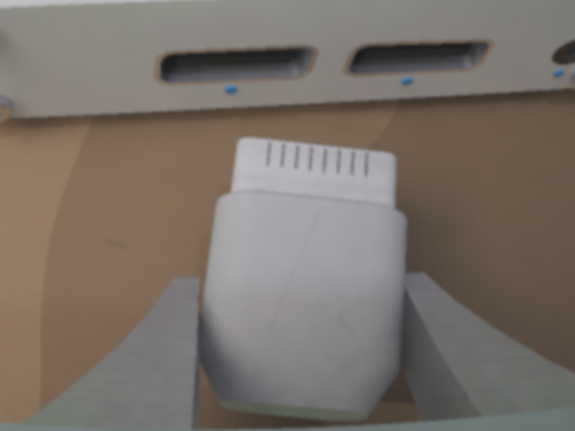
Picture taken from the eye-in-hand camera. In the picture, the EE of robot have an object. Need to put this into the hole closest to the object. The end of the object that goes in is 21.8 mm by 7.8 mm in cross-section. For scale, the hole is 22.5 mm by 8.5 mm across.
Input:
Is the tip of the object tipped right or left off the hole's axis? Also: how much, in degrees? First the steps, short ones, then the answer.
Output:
Tip at (315, 157)
30 mm back along its center line: (297, 371)
If it were straight, that would be at (352, 371)
The difference has a component of 54.9 px left
At about 8.03 px/mm, that's 54.9 / 8.03 = 6.8 mm
Its tail end leans asin(6.8 / 30) = 13° that way, so its tip points right
Answer: Right, 13 deg
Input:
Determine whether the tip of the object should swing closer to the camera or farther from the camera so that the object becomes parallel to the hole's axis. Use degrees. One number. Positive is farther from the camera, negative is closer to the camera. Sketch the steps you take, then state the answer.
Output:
If it were straight, the object would be seen about 67° from end-on
It's seen about 64° from end-on
Its tail end leans 67 - 64 = 3° closer to the camera, so its tip points farther from the camera
Answer: -3
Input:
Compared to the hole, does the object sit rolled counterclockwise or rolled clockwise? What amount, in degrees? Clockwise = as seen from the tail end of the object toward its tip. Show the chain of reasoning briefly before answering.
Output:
Across its tip, its midline runs from (237, 148) to (393, 165)
Matched to the hole, that would run from (237, 145) to (391, 168)
So it's rolled about 5° counterclockwise
Answer: Counterclockwise, 5 deg
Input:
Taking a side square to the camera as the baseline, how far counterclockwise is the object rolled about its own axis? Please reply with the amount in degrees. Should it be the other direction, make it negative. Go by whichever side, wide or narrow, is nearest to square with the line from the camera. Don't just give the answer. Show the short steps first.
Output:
Across its tip, its midline runs from (237, 148) to (393, 165)
Square to the camera, that would run from (237, 150) to (394, 162)
So it's rolled about 4° clockwise
Answer: -4
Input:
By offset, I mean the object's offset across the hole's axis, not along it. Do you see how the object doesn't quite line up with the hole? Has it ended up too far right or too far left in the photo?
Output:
It's ended up too far right.
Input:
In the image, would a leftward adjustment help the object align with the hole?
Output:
Yes
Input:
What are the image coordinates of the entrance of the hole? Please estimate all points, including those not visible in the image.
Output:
(235, 65)
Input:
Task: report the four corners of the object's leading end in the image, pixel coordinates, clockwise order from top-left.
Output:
(238, 135), (398, 152), (388, 176), (236, 160)
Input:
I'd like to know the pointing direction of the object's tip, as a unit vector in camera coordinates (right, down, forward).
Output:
[0.11, -0.85, 0.52]
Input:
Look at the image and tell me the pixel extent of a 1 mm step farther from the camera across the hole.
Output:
3.4
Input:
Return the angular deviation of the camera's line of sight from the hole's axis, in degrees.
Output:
60 deg
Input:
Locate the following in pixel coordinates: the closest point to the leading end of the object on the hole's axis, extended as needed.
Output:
(250, 168)
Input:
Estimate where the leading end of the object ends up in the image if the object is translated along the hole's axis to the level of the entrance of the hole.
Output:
(297, 54)
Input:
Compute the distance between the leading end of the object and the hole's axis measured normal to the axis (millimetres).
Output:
9.2 mm
